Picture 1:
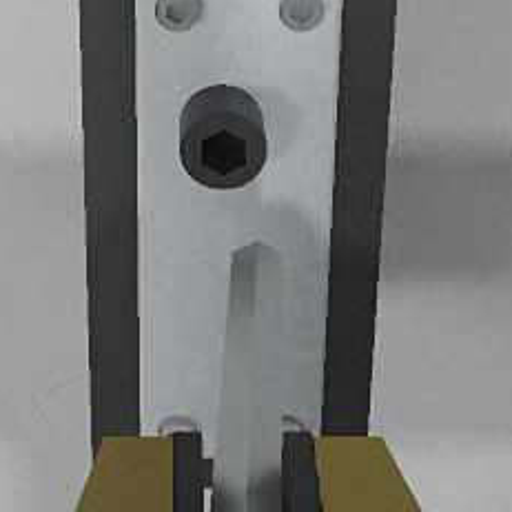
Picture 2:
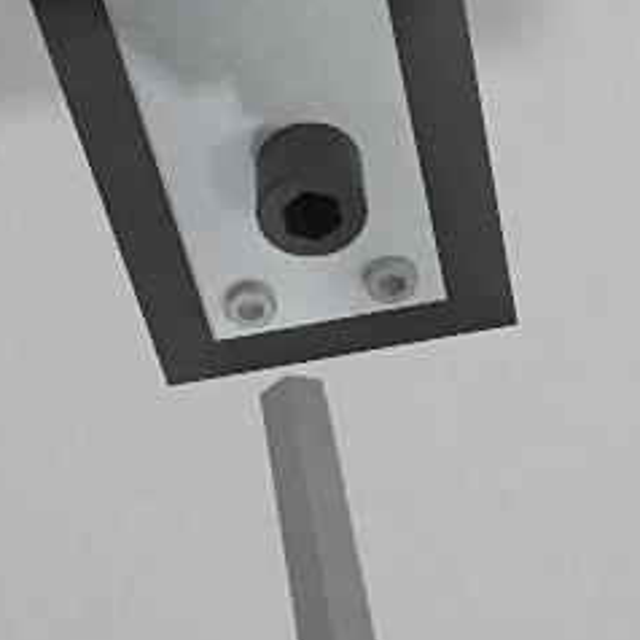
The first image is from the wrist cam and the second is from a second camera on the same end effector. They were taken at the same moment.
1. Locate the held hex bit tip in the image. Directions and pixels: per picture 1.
(257, 264)

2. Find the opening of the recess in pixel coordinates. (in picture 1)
(223, 152)

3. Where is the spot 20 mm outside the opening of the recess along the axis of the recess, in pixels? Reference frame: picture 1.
(230, 236)

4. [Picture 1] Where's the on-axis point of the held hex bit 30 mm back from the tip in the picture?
(249, 436)

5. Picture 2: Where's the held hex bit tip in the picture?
(293, 395)

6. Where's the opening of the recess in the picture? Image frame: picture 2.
(312, 216)

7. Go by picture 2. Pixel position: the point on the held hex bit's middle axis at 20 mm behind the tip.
(328, 589)

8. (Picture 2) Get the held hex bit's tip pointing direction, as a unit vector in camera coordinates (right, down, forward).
[-0.13, -0.61, 0.78]

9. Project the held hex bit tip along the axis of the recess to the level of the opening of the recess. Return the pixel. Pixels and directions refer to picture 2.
(285, 218)

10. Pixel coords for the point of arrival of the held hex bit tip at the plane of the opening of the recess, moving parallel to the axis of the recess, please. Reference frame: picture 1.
(244, 155)

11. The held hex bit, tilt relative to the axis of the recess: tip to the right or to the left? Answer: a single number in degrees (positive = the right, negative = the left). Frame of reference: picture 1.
5

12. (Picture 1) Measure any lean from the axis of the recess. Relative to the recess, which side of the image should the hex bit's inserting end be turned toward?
Left

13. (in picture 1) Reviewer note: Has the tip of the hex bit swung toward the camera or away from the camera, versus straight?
The tip has swung 5° away from the camera.

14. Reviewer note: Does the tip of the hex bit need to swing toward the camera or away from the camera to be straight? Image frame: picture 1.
The tip needs to swing 5° toward the camera.

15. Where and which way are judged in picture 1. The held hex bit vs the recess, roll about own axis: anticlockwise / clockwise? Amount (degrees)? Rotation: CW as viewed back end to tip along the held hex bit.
0 deg

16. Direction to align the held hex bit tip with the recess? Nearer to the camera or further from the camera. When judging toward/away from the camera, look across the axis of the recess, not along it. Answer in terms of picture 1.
nearer

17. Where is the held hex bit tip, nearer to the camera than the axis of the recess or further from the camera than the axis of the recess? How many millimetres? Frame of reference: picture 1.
further, 0.7 mm

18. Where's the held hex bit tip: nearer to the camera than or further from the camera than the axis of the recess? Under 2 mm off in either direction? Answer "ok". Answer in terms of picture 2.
ok

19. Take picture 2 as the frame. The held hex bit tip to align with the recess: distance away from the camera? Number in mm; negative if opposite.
0.0
